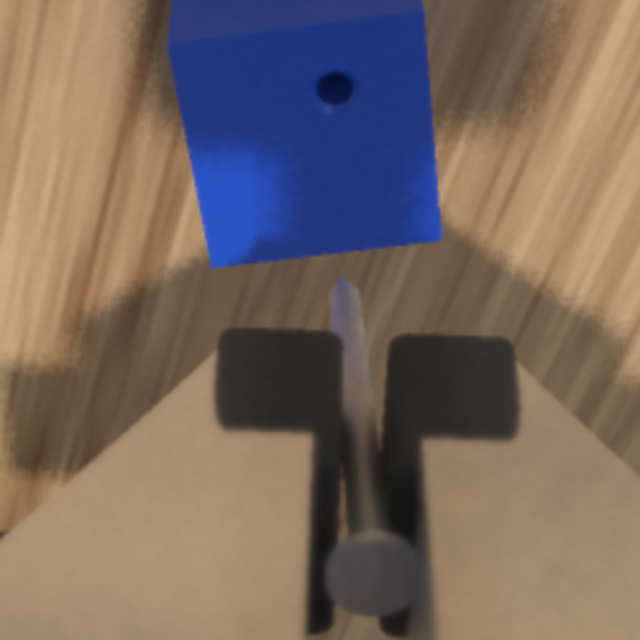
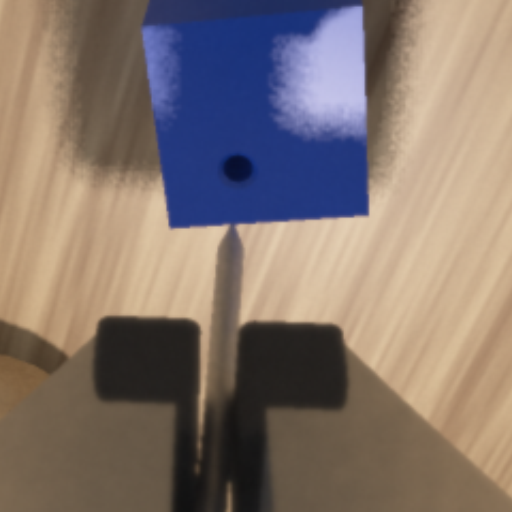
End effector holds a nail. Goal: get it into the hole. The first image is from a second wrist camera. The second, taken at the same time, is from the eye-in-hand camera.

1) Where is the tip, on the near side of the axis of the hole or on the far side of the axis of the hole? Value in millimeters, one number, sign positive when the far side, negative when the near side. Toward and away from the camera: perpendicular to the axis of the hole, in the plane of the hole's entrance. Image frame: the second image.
-6.2

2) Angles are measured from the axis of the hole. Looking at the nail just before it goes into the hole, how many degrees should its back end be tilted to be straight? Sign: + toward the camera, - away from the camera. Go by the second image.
+10°

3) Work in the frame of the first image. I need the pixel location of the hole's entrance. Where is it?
(335, 92)

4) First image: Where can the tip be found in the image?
(342, 276)

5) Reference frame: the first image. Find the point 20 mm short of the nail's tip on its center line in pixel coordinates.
(352, 378)

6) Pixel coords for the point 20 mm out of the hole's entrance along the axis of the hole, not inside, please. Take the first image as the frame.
(344, 192)

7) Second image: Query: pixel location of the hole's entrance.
(237, 171)

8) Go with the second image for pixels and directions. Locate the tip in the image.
(232, 224)

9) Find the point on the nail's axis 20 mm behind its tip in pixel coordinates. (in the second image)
(223, 351)

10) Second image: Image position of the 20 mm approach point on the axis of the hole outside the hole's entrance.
(230, 249)

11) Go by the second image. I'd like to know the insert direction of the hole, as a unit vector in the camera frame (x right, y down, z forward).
[0.11, -0.58, 0.81]

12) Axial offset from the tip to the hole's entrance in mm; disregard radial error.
25.1 mm

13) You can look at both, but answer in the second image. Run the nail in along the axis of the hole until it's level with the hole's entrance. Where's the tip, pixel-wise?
(242, 127)

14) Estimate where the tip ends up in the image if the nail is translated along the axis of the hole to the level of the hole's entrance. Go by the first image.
(331, 143)
